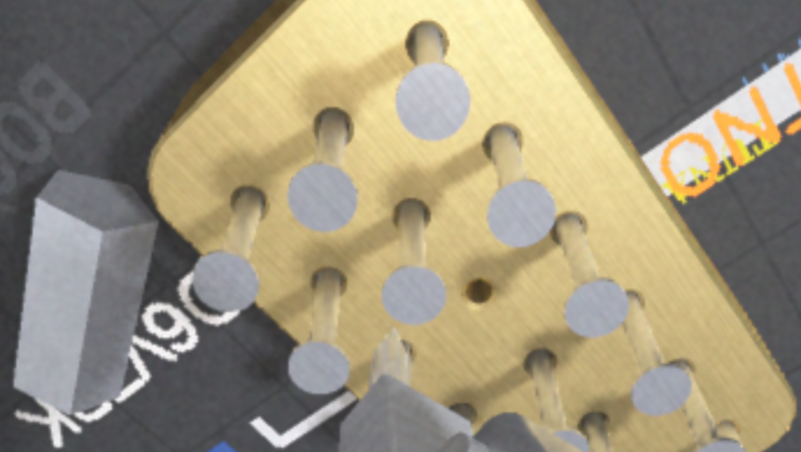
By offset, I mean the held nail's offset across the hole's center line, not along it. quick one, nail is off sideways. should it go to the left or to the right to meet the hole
to the right
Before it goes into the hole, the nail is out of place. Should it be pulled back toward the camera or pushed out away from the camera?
Pushed out
